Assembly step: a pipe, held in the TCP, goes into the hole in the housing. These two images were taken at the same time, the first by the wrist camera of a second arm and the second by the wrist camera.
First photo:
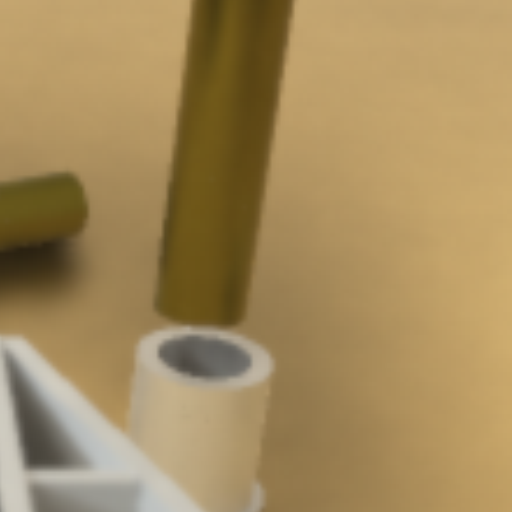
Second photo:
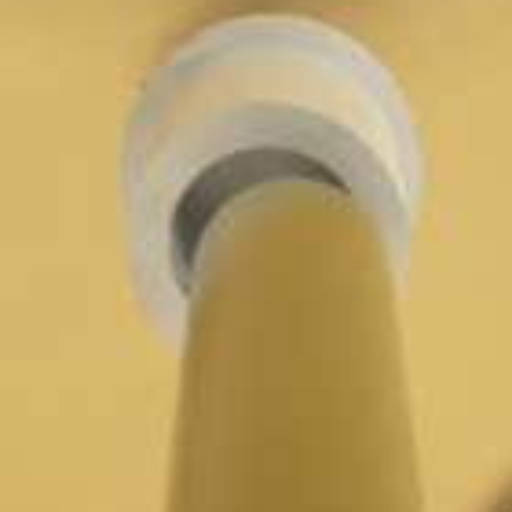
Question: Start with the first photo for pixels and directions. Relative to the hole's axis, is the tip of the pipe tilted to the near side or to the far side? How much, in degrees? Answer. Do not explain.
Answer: 0 degrees
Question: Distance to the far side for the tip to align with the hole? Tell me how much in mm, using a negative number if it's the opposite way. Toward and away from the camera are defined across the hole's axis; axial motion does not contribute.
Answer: +0.9
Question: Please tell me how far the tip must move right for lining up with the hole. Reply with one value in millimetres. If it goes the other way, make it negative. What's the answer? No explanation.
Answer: +1.9
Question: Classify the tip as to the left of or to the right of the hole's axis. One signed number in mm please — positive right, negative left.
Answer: -1.9
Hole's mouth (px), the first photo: (204, 357)
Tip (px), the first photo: (200, 308)
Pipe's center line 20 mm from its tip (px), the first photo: (215, 196)
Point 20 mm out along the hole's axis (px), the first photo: (220, 248)
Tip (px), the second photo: (292, 277)
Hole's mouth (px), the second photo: (267, 245)
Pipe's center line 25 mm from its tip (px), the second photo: (292, 369)
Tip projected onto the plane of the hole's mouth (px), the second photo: (293, 248)
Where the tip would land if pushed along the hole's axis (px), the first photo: (193, 357)
